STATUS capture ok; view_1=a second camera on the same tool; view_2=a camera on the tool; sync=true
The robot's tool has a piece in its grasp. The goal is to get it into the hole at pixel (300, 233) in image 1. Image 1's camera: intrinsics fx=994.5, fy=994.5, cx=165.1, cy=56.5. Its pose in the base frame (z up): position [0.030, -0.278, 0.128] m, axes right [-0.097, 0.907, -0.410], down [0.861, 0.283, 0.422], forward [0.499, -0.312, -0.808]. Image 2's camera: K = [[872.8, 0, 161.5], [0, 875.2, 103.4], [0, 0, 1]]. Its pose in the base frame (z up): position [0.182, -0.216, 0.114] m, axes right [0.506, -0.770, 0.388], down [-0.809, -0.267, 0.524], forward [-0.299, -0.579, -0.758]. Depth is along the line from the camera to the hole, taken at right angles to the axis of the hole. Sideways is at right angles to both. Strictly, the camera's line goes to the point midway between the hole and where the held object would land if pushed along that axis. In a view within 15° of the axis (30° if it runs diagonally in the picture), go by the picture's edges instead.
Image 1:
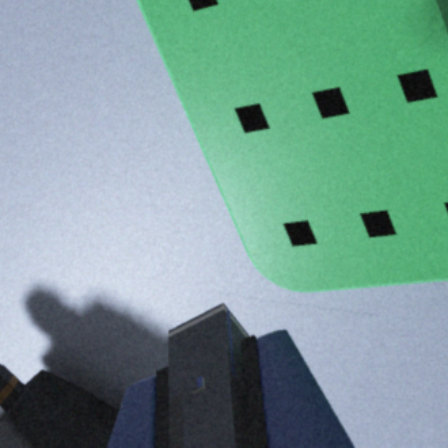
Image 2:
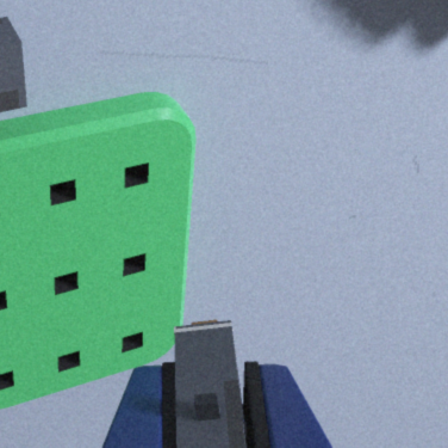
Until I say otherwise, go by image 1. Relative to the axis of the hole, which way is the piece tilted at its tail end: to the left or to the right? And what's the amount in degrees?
22.1 degrees right
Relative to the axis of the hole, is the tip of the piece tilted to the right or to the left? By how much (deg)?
22.1 degrees left
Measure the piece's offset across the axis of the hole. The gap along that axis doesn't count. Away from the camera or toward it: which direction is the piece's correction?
Away from the camera.
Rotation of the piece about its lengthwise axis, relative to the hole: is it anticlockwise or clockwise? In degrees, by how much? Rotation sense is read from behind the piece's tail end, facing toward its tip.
8.5 degrees anticlockwise
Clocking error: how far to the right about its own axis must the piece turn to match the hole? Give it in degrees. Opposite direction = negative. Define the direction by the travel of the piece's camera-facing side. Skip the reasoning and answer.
8.5
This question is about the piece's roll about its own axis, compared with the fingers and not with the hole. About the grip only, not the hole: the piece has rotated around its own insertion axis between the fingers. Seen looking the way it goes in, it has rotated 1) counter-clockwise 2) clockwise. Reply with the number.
1
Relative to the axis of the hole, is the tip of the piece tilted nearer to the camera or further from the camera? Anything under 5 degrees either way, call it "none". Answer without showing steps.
further
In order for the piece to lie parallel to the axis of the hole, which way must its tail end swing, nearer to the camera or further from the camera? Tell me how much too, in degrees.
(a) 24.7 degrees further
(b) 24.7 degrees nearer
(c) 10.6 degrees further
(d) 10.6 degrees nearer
c
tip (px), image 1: (217, 319)
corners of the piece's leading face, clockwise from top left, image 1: (196, 315), (222, 302), (237, 322), (212, 335)
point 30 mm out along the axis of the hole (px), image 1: (229, 365)
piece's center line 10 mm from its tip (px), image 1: (221, 376)
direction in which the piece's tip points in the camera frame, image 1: [0.00, -0.43, 0.90]
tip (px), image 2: (205, 330)
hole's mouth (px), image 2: (136, 175)
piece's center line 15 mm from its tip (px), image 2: (211, 408)
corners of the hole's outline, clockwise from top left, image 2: (124, 167), (149, 162), (148, 182), (124, 188)
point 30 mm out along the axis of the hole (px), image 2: (215, 301)
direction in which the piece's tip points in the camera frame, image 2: [0.00, -0.43, 0.90]
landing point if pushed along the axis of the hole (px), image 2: (132, 206)
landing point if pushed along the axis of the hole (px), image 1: (288, 196)
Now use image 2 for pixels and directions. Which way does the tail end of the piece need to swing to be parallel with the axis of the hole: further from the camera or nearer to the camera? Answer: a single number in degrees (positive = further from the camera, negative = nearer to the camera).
17.7
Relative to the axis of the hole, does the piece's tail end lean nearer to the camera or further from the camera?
nearer
